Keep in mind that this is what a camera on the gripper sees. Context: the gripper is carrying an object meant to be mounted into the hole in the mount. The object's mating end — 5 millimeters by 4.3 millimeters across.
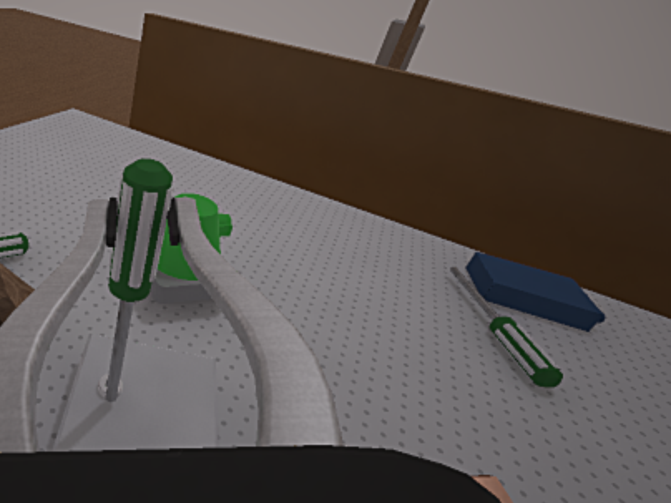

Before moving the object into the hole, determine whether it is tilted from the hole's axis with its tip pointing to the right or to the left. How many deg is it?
0.2 degrees right
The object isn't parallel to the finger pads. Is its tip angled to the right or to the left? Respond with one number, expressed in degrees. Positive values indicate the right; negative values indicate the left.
-9.3
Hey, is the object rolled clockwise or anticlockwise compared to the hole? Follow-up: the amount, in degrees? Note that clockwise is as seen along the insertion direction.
Unclear from this view: probably between 5.0 degrees clockwise and 35.0 degrees anticlockwise. A closer look or another angle would help.
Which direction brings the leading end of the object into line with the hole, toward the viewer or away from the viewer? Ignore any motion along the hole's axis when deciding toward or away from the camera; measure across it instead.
Away
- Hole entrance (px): [111, 383]
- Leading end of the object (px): [110, 397]
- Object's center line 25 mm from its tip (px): [117, 358]
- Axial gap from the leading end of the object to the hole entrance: 0.2 mm
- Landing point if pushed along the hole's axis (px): [110, 398]
